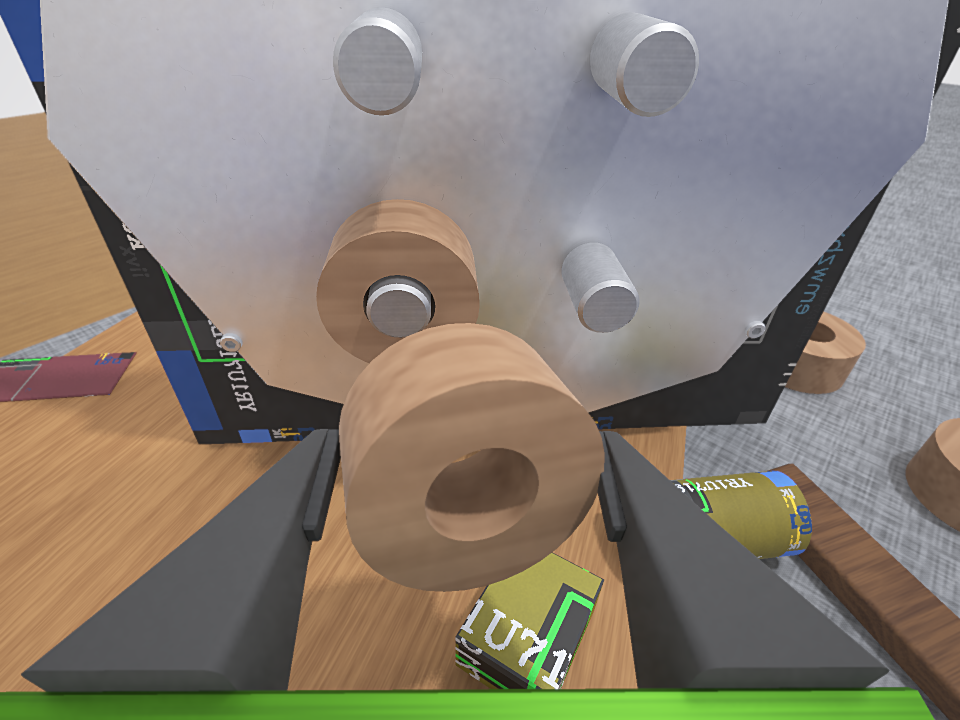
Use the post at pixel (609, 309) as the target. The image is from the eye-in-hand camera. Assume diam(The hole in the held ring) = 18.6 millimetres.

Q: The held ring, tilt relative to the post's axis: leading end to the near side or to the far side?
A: far side
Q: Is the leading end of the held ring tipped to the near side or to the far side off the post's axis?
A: far side
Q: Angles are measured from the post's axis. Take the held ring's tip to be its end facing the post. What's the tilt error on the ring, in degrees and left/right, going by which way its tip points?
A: 14.6° left
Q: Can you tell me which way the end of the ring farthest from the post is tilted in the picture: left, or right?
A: Right
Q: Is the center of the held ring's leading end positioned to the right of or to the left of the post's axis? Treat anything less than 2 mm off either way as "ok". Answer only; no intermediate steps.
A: left
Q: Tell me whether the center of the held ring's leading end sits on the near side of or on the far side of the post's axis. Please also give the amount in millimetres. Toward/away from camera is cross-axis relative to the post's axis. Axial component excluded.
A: 15 mm to the near side
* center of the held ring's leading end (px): (452, 424)
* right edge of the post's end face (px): (636, 302)
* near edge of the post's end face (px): (606, 287)
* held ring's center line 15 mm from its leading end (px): (474, 474)
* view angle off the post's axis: 37.2 deg
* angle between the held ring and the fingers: 20.3 deg
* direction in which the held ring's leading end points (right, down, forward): [-0.28, -0.45, 0.85]
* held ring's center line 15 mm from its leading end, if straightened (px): (455, 488)
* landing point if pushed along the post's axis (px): (447, 305)
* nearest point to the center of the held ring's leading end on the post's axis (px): (666, 424)
